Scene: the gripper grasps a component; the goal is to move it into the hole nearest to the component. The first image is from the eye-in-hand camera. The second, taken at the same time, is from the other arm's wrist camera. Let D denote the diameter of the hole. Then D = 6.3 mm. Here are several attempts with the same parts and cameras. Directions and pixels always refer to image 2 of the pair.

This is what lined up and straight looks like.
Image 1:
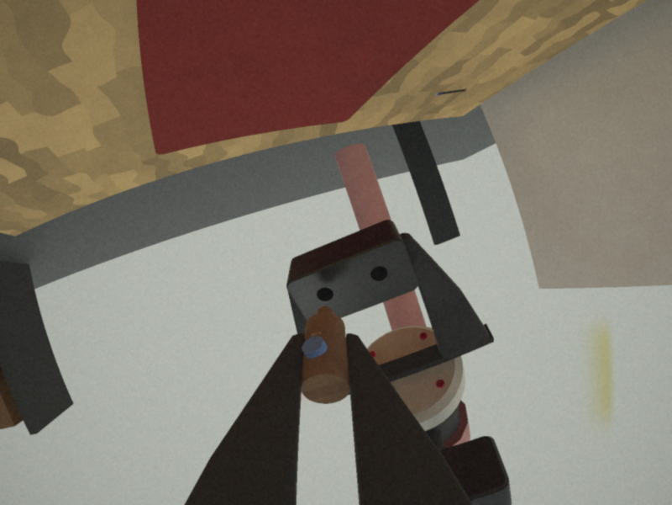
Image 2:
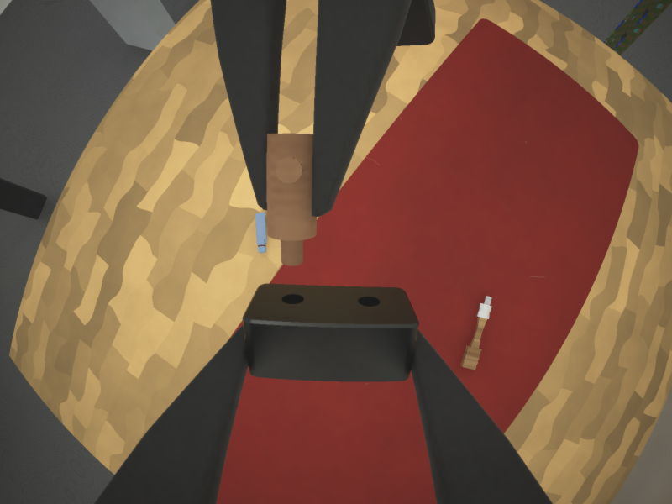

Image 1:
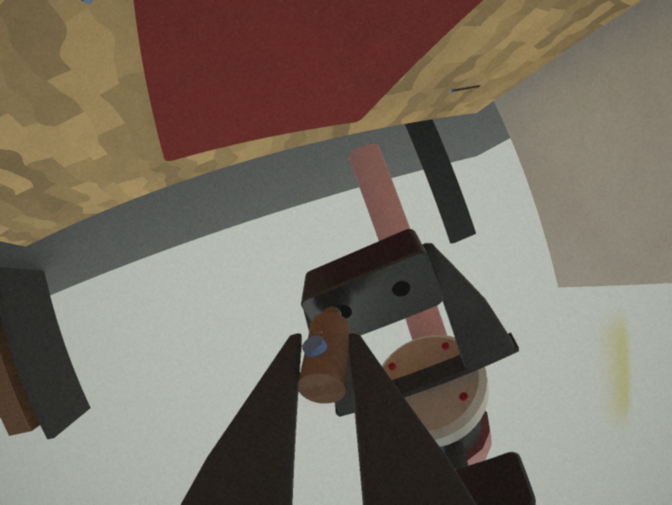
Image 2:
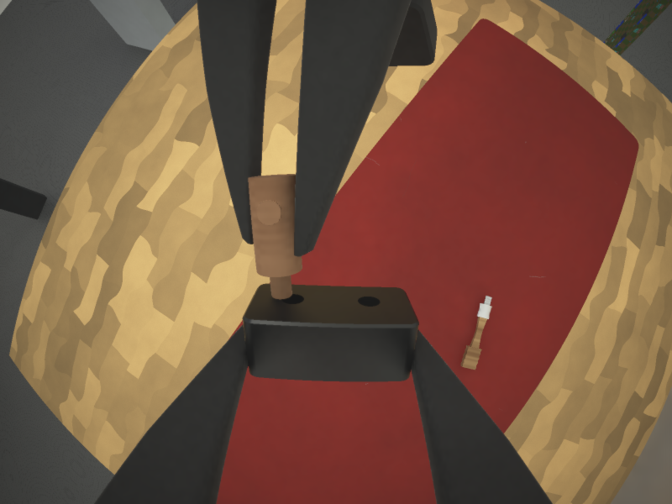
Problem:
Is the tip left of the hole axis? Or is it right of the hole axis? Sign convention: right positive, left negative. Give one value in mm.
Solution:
-3
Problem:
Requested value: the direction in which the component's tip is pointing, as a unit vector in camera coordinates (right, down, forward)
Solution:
[0.03, 0.96, 0.28]

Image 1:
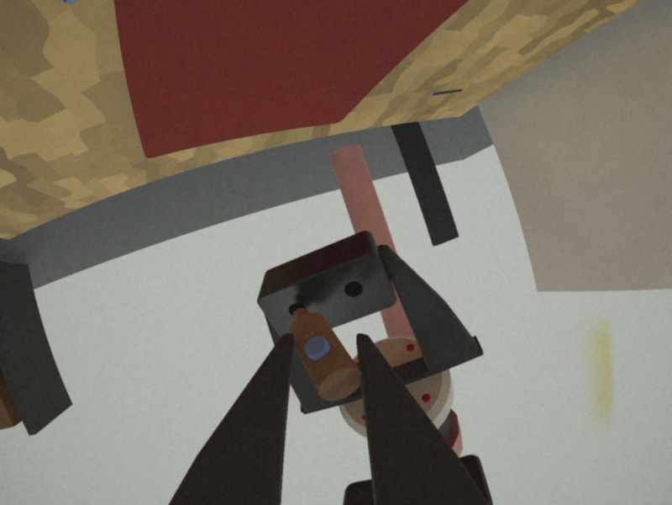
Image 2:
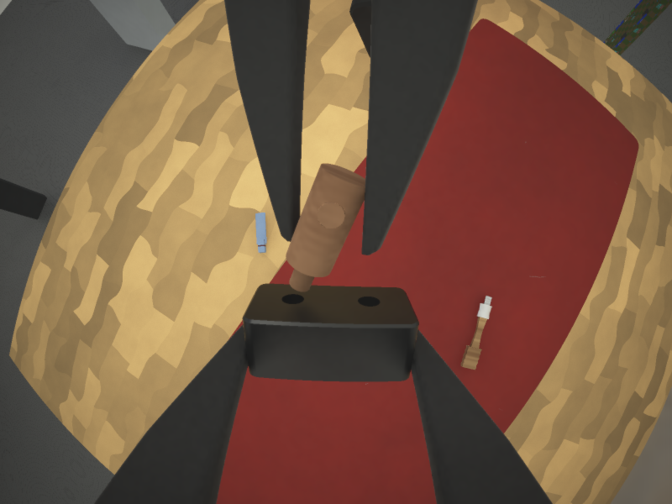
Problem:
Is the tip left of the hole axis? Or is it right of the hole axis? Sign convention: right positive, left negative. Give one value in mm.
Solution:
2
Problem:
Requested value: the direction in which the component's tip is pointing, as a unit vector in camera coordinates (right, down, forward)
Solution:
[-0.38, 0.83, 0.41]

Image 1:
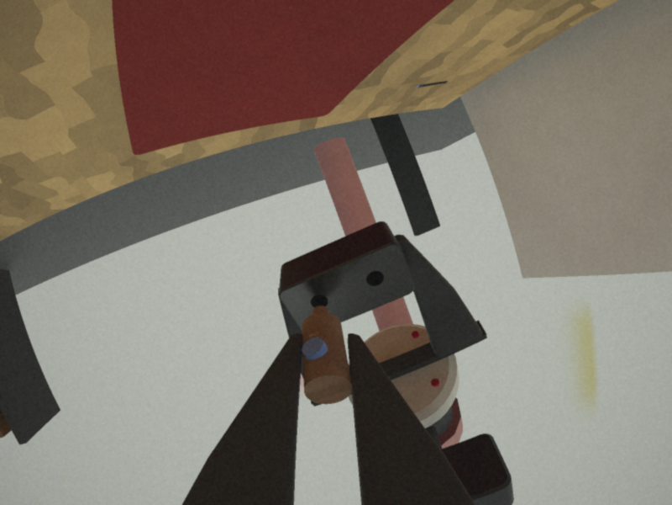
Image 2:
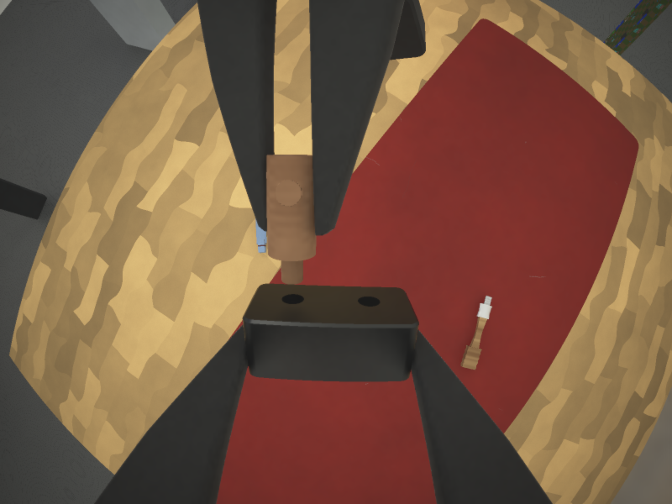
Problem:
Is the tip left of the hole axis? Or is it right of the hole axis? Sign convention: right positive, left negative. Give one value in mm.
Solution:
0
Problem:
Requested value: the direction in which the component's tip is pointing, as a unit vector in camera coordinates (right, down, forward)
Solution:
[-0.04, 0.95, 0.31]
